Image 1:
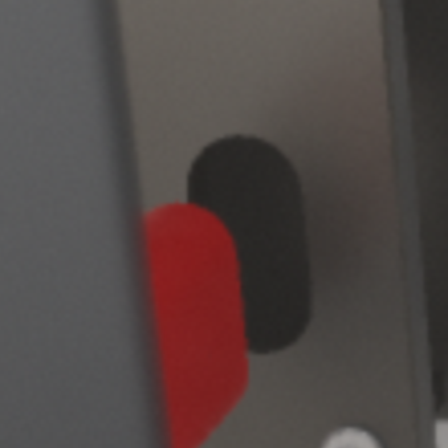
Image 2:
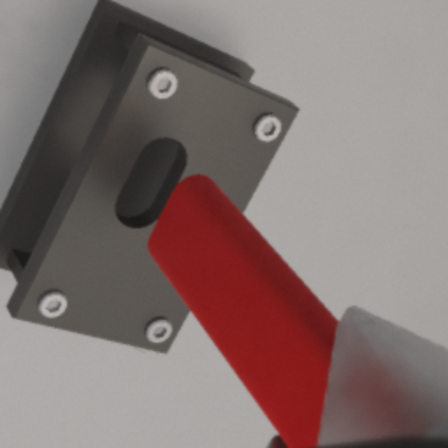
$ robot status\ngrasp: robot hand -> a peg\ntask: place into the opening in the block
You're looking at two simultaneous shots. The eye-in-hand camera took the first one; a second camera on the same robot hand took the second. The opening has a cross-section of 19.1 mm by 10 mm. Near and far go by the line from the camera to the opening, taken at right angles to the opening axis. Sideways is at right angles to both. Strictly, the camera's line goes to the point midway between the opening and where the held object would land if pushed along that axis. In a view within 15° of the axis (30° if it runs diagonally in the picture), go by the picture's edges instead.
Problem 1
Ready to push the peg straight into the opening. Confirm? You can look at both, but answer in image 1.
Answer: Yes. It's lined up and straight, so slide it straight in.
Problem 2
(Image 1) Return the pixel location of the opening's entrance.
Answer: (249, 246)
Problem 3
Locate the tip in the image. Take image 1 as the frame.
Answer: (193, 307)
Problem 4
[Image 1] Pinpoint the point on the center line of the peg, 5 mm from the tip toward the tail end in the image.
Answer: (172, 329)
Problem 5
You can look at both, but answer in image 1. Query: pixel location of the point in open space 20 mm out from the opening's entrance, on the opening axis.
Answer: (167, 328)
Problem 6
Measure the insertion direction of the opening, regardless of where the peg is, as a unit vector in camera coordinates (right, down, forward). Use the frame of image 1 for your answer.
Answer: [0.42, -0.38, 0.83]
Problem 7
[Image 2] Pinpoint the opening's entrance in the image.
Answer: (151, 183)
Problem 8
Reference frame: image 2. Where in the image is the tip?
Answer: (180, 216)
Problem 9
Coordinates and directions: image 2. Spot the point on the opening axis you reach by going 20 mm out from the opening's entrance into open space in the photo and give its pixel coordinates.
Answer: (192, 234)
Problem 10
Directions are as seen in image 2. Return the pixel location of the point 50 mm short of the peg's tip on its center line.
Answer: (307, 375)
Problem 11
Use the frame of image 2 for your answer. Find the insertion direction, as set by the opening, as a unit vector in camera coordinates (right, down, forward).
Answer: [-0.46, -0.53, 0.71]
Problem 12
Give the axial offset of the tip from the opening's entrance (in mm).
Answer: 14.1 mm
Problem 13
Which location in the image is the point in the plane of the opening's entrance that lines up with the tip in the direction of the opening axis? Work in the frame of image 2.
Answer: (152, 181)
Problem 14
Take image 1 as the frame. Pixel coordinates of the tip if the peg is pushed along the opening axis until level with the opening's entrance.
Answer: (250, 251)
